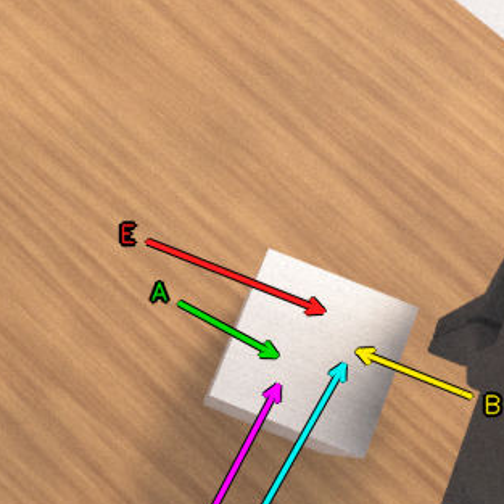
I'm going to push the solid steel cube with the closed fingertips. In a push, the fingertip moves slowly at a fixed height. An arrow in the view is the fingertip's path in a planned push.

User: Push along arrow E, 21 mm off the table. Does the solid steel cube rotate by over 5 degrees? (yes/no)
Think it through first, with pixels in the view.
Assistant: The push goes from [148, 241] to [321, 310].
In the view, it goes mostly right.
The center of mass is at [298, 361].
The push's line passes above the center of mass.
Pushing right, above the center of mass, turns it clockwise.
Answer: yes
